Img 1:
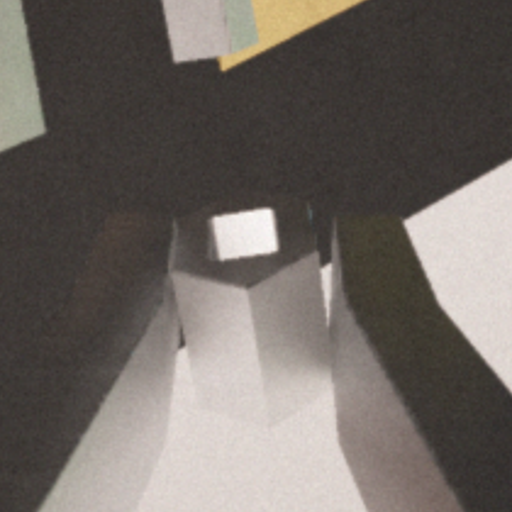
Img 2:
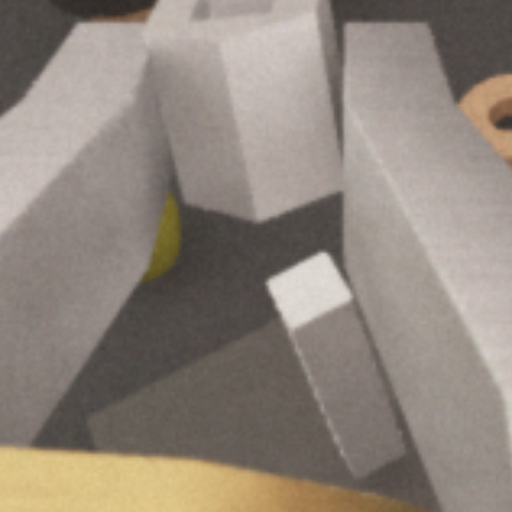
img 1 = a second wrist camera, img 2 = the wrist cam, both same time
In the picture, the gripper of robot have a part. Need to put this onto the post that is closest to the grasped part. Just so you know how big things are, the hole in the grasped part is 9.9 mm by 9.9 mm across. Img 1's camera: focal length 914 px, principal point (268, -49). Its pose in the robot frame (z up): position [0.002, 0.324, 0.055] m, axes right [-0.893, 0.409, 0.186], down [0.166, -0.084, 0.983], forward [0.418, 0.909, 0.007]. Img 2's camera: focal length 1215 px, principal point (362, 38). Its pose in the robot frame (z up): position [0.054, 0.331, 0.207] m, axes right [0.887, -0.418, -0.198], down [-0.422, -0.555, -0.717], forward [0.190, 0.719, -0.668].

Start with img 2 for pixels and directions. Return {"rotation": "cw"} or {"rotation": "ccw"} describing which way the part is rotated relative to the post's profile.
{"rotation": "cw"}
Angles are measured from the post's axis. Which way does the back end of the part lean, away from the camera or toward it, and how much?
Away from the camera, 16 degrees.
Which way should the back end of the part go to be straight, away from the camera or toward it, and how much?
Toward the camera, 16 degrees.
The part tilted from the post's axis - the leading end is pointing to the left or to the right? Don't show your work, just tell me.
left
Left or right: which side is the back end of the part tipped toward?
Right
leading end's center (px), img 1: (242, 233)
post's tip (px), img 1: (217, 52)
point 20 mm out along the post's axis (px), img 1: (243, 190)
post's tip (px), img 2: (308, 289)
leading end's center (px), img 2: (271, 172)
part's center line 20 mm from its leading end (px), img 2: (241, 28)
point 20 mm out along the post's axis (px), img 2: (273, 200)
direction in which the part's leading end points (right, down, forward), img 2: [0.15, 0.90, 0.41]
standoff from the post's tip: 25.9 mm
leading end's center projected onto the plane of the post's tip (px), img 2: (317, 291)
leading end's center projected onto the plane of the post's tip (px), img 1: (208, 54)
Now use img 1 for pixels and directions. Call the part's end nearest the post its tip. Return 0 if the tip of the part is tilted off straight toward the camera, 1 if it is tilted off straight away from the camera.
0
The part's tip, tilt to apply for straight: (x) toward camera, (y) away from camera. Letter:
y
